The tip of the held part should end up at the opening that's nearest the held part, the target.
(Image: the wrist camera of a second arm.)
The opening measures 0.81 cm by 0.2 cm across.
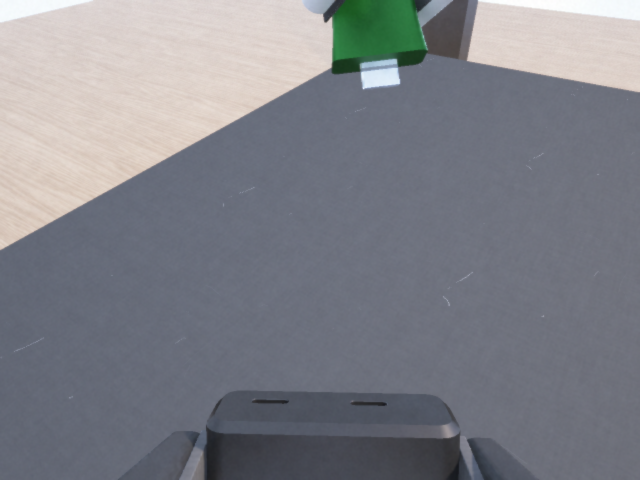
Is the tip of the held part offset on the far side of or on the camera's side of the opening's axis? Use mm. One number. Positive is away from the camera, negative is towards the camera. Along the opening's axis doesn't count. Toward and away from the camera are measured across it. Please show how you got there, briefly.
Tip at [381, 87], opening at [368, 403]
Gap along the axis ≈ 67.4 mm
Pushed straight in, it lands at [375, 408]
Its miss has a component of 4.6 px towards the camera
Scale that way ≈ 2.09 px/mm
Offset = 4.6 / 2.09 = 2.2 mm
Final answer: -2.2
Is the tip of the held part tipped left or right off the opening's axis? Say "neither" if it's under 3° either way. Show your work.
Tip at [381, 87]
10 mm back along its center line: [375, 37]
If it were straight, that would be at [382, 35]
The difference has a component of 6.8 px left
At about 5.04 px/mm, that's 6.8 / 5.04 = 1.3 mm
Its tail end leans asin(1.3 / 10) = 7° that way, so its tip points right
Final answer: Right
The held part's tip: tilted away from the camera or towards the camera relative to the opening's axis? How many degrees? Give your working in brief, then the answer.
If it were straight, the held part would be seen about 103° from end-on
It's seen about 108° from end-on
Its tail end leans 108 - 103 = 5° away from the camera, so its tip points towards the camera
Final answer: Towards, 5°
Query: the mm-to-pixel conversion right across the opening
4.6
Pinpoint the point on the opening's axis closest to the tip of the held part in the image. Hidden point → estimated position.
[374, 89]
